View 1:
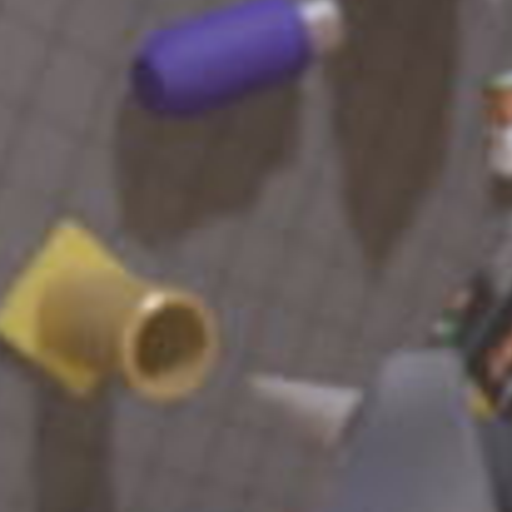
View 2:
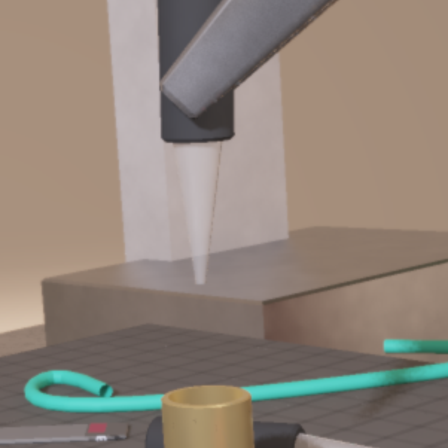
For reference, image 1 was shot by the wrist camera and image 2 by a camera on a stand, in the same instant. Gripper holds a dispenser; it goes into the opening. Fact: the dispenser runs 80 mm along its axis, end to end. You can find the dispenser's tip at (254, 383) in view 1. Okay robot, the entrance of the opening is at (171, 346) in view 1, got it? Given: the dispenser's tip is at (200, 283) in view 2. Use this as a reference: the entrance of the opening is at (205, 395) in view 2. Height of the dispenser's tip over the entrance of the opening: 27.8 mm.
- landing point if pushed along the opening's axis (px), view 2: (207, 394)
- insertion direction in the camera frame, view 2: [0.09, 0.98, 0.16]
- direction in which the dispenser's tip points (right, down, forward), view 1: [-0.64, -0.22, 0.74]
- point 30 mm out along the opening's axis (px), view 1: (263, 380)
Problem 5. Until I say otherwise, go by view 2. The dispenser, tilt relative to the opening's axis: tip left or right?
left
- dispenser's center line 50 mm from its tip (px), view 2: (196, 74)
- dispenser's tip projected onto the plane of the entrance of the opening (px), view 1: (170, 351)
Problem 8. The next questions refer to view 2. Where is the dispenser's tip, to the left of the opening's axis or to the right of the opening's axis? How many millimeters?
right, 0.5 mm
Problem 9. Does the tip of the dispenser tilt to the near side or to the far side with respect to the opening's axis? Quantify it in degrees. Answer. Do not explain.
far side, 1°
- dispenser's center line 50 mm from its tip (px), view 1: (444, 459)
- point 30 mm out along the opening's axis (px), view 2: (198, 274)
